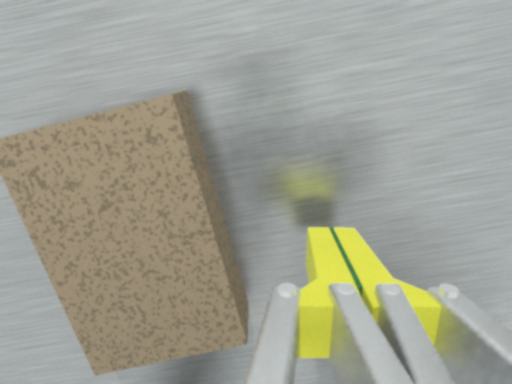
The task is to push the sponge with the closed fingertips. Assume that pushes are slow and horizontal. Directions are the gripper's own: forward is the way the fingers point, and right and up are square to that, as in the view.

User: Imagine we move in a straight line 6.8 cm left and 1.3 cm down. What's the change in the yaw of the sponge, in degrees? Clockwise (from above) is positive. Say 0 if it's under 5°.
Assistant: 27

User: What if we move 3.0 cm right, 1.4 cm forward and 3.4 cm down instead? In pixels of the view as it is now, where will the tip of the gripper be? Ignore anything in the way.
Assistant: (386, 303)
